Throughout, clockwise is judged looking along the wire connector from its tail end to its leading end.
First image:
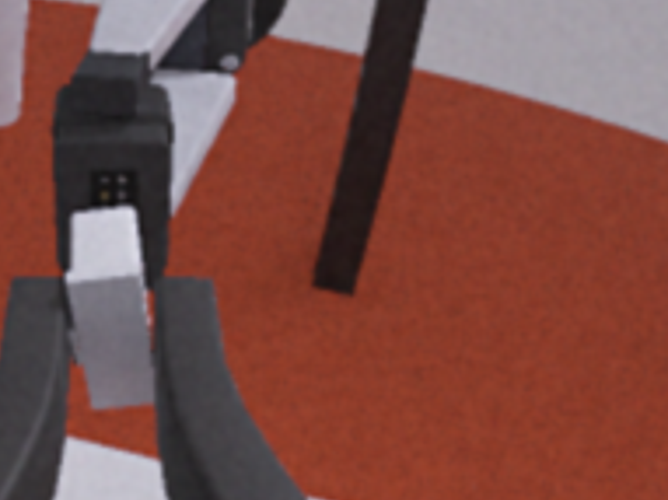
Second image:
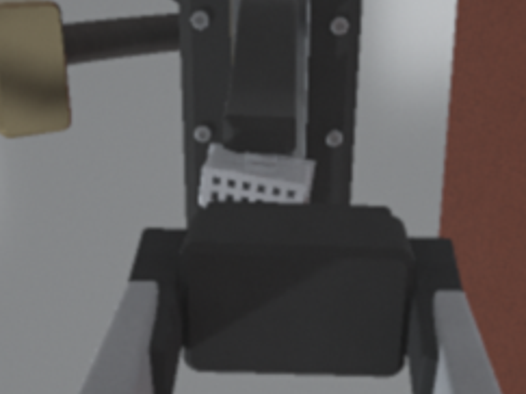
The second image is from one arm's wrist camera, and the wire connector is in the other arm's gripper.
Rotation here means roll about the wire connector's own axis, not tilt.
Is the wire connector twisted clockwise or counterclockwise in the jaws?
Counterclockwise
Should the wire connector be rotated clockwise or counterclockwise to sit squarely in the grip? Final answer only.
Clockwise
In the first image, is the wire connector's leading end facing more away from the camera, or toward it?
Away
